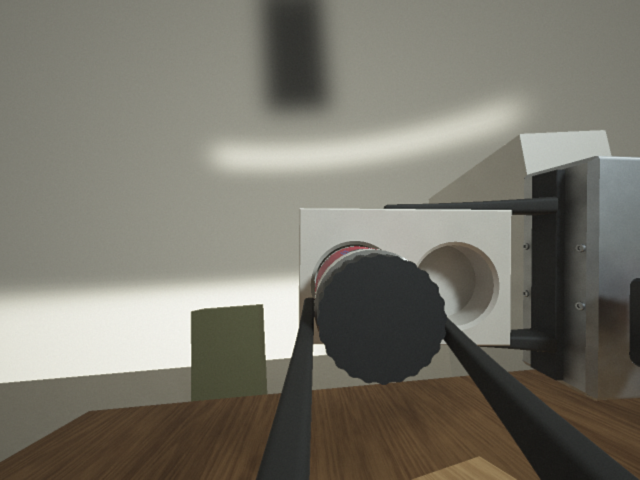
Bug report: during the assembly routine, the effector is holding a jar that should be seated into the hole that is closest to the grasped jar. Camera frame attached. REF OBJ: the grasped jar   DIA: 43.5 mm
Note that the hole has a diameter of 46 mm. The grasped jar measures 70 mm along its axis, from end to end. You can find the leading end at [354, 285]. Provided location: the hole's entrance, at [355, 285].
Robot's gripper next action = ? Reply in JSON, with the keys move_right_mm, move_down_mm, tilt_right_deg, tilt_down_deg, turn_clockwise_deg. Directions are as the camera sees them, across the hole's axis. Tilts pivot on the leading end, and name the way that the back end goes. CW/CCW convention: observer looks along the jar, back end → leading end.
{"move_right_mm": 0.5, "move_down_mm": 0.2, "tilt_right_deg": 0, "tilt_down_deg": 0, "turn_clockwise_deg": 0}
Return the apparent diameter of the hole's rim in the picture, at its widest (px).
82 px
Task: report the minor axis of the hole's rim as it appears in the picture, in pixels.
81 px
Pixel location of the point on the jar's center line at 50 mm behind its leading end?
[370, 305]
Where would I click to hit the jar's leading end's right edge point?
[390, 285]
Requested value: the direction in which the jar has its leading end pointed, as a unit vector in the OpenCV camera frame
[-0.01, 0.00, 1.00]
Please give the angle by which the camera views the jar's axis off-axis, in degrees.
11 degrees
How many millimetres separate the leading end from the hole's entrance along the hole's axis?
Unclear when looking along the axis: probably 0 to 13 mm. A look from the side would help.
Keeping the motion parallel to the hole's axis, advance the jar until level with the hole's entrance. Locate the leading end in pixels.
[354, 284]
